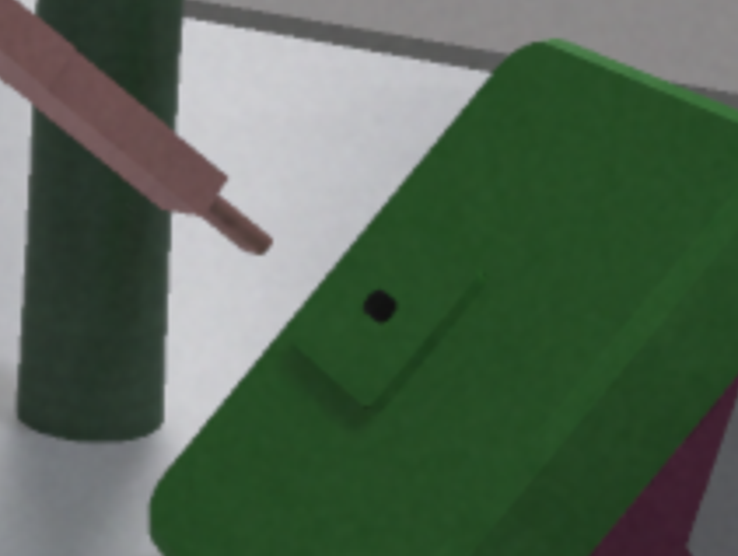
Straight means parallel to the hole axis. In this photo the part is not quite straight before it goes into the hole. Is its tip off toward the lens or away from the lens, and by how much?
Toward the lens, 2.5°
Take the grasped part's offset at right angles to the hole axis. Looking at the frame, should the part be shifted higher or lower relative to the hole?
Higher
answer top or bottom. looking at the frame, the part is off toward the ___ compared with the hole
bottom
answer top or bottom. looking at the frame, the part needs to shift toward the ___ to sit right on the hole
top
